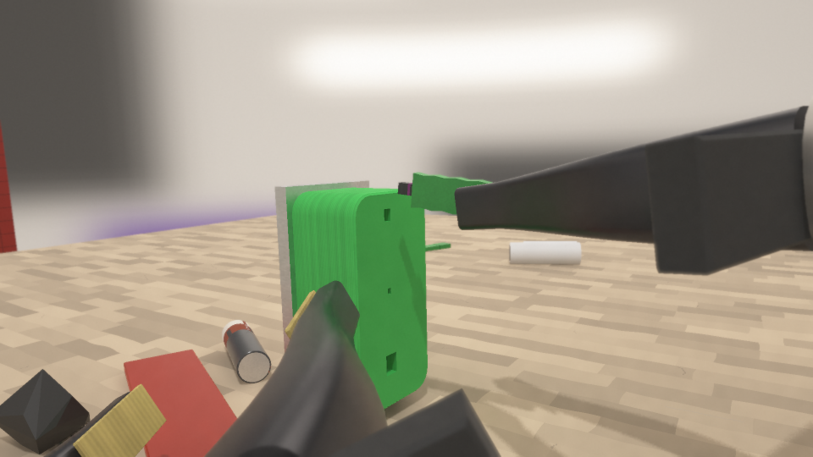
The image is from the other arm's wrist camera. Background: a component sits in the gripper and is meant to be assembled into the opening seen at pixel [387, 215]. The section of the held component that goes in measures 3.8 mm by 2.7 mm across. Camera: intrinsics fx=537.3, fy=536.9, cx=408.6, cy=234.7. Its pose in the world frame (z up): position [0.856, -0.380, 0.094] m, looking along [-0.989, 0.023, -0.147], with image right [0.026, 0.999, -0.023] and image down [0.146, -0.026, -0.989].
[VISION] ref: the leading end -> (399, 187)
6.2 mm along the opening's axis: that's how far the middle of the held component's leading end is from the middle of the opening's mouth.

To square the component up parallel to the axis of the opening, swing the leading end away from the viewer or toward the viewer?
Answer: away
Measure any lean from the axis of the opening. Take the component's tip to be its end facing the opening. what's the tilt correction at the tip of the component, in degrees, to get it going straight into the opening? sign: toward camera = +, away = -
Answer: -11°
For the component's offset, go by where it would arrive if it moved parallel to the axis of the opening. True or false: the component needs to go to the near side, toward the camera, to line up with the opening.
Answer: False
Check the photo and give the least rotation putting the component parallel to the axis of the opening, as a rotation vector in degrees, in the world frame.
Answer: [5, -4, -11]
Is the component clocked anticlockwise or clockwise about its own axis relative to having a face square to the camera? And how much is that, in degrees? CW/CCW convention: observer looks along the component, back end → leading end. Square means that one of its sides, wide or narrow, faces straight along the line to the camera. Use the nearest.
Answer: Hard to tell from this view: probably between 4 degrees anticlockwise and 36 degrees anticlockwise. A closer look or another angle would help.
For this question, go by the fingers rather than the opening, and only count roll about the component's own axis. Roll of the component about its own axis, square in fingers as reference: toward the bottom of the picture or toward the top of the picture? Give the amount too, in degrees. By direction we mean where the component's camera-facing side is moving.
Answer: Hard to tell from this view: probably between 24 degrees up and 9 degrees down. A closer look or another angle would help.
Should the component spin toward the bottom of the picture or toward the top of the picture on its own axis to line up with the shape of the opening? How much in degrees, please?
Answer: Can't tell exactly from this view: somewhere between 29 degrees up and 4 degrees down. I'd look again from closer, or from another side.
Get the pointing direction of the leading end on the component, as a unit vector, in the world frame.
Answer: [-0.48, -0.87, 0.12]
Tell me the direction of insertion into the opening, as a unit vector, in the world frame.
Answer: [-0.63, -0.77, 0.00]
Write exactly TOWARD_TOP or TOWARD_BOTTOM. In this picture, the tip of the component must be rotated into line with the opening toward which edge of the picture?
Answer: TOWARD_BOTTOM
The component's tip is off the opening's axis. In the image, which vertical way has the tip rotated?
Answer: Up
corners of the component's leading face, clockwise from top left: (398, 182), (402, 181), (401, 193), (397, 193)
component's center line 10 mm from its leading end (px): (427, 191)
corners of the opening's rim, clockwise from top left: (384, 209), (390, 208), (390, 221), (384, 222)
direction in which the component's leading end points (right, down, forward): [-0.88, -0.16, 0.44]
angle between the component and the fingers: 32 degrees
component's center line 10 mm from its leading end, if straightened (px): (424, 188)
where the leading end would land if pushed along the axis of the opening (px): (385, 187)
